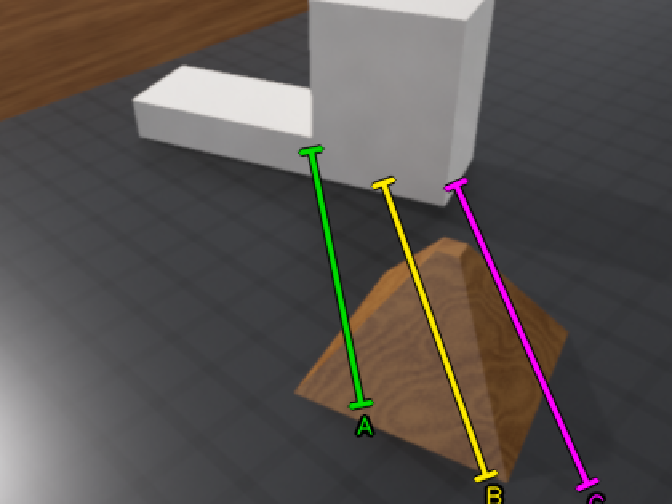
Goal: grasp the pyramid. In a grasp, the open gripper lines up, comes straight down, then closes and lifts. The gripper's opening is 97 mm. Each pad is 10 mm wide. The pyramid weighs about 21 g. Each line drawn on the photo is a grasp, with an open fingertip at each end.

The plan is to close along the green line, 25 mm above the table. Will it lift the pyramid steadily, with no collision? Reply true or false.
false
